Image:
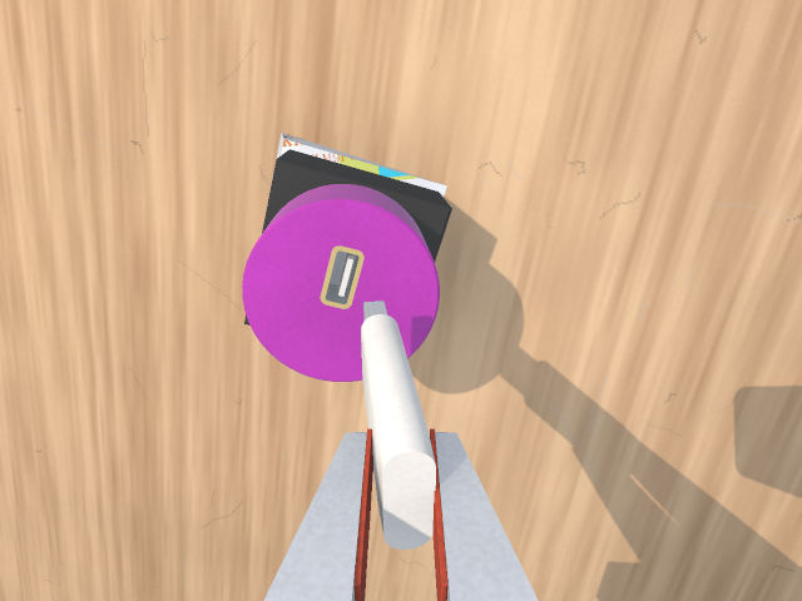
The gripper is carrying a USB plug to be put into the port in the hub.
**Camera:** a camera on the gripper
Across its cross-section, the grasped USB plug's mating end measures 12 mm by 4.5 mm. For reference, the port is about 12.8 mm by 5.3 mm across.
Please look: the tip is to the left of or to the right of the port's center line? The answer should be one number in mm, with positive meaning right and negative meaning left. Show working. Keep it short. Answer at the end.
Tip at (374, 325), port at (342, 278)
Gap along the axis ≈ 12.3 mm
Pushed straight in, it lands at (373, 304)
Its miss has a component of 31.5 px right
Scale that way ≈ 4.22 px/mm
Offset = 31.5 / 4.22 = 7.5 mm
Answer: 7.5
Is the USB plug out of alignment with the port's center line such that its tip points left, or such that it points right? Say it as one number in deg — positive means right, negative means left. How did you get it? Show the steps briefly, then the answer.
Tip at (374, 325)
30 mm back along its center line: (390, 409)
If it were straight, that would be at (379, 403)
The difference has a component of 11.9 px right
At about 6.09 px/mm, that's 11.9 / 6.09 = 2.0 mm
Its rear end leans asin(2.0 / 30) = 4° that way, so its tip points left
Answer: -4
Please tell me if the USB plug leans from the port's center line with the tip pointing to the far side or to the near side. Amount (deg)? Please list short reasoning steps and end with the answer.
If it were straight, the USB plug would be seen about 25° from end-on
It's seen about 28° from end-on
Its rear end leans 28 - 25 = 3° to the far side, so its tip points to the near side
Answer: near side, 3 degrees
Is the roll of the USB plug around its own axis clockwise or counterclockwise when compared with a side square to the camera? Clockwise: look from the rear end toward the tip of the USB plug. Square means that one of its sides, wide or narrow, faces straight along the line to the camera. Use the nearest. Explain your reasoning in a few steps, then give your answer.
Across its tip, its midline runs from (364, 326) to (384, 325)
Square to the camera, that would run from (364, 327) to (384, 323)
So it's rolled about 9° clockwise
Answer: clockwise
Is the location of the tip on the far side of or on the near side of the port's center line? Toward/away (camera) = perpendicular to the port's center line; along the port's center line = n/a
far side
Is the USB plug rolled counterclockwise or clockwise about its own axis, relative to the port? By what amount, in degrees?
counterclockwise, 17 degrees
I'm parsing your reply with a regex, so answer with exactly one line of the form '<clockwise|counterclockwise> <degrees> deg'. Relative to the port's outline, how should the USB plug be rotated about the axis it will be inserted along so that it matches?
clockwise 17 deg
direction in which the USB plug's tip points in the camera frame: [-0.14, -0.41, 0.90]
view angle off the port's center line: 20 degrees
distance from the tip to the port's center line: 10.0 mm
